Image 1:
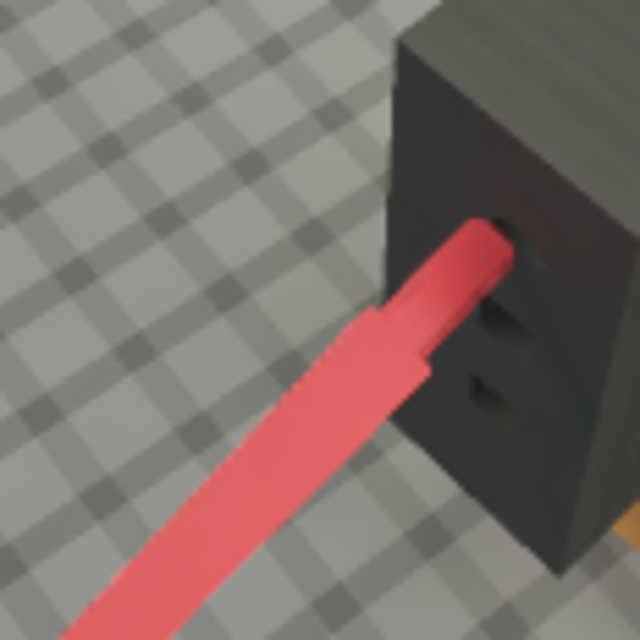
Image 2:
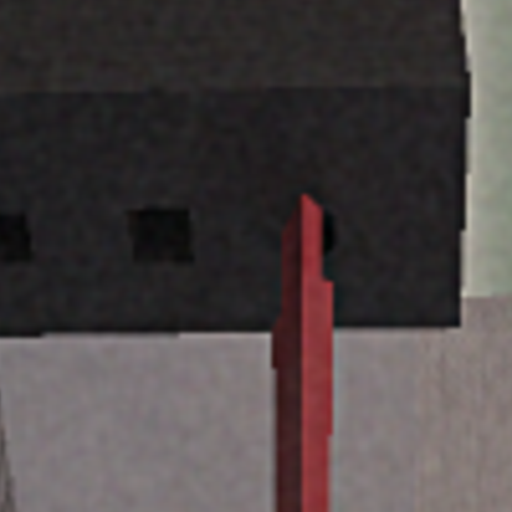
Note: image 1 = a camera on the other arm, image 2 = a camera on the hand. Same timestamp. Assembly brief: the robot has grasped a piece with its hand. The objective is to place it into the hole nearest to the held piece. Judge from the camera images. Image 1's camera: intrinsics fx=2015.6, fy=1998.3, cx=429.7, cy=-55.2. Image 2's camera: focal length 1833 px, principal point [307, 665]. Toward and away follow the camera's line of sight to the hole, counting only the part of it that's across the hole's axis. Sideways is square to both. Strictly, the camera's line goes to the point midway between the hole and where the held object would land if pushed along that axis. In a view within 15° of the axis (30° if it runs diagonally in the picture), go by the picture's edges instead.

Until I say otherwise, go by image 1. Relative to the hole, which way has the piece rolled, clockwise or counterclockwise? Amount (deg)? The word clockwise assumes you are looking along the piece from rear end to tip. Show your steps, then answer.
Across its tip, its midline runs from [474, 215] to [518, 260]
Matched to the hole, that would run from [472, 220] to [520, 256]
So it's rolled about 23° clockwise
=> 23° clockwise

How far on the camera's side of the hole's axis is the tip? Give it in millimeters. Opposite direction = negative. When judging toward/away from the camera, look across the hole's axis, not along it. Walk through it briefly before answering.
Image 1: tip at [496, 238], hole at [517, 239]
Image 2: tip at [302, 217], hole at [320, 232]
Let g be the gap along the axis, d the offset away from image 1's camera, and s the offset downward in image 1
s ≈ -1.2 mm
In image 1 it looks 1.2 mm out along the axis: 0.91 g + 0.42 d = 1.2
In image 2 it looks -1.6 mm across the axis (right is positive): -0.94 d - 0.33 s = -1.6
Solving: g = 0.3 mm, d = 2.1 mm
=> -2.1

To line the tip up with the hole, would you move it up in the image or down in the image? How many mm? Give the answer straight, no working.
1.2 mm down

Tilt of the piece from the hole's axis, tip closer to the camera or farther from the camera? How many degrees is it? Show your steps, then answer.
If it were straight, the piece would be seen about 66° from end-on
It's seen about 64° from end-on
Its rear end leans 66 - 64 = 2° closer to the camera, so its tip points farther from the camera
=> 2° farther
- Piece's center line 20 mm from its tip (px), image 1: [325, 415]
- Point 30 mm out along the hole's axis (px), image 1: [225, 494]
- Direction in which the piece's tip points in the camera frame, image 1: [0.64, -0.58, 0.51]
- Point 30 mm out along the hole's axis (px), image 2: [322, 445]
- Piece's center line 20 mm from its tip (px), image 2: [302, 369]
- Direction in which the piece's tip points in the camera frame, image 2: [0.00, -0.77, 0.64]
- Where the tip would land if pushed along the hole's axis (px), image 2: [302, 215]
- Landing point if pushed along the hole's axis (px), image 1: [499, 235]

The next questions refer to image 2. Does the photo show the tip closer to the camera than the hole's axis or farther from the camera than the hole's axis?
Closer

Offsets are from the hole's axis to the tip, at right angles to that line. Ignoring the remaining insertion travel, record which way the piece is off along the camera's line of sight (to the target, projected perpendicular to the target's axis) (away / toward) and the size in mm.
Toward, 1.8 mm

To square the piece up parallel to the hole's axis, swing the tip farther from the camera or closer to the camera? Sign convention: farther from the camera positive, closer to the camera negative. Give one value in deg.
5
